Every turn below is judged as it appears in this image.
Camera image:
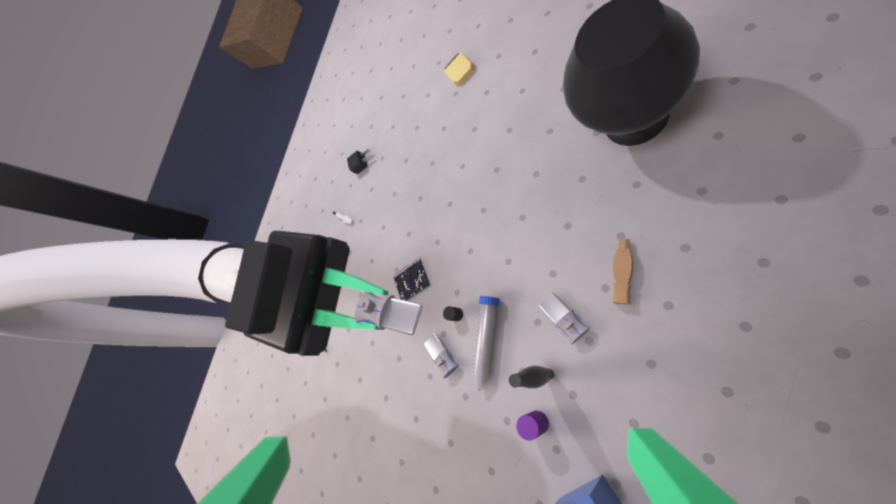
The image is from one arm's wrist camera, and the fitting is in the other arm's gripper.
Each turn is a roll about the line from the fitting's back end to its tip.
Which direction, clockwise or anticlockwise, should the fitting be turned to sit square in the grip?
anticlockwise
